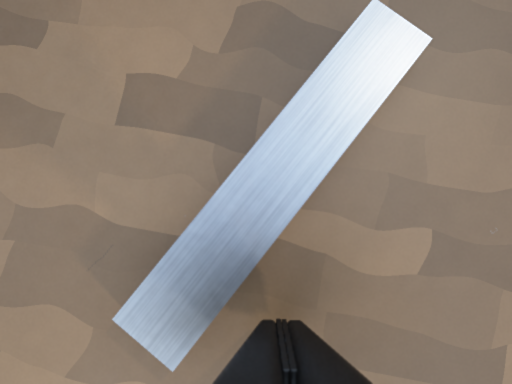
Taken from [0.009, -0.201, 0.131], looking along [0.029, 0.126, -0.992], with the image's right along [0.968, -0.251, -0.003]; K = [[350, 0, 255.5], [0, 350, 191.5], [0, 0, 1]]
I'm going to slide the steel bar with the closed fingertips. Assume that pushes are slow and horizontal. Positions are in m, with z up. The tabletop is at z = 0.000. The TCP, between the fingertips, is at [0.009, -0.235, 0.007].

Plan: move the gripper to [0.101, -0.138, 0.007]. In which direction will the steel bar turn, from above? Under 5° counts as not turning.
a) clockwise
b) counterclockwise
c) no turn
c

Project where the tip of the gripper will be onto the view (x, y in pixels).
[450, 13]
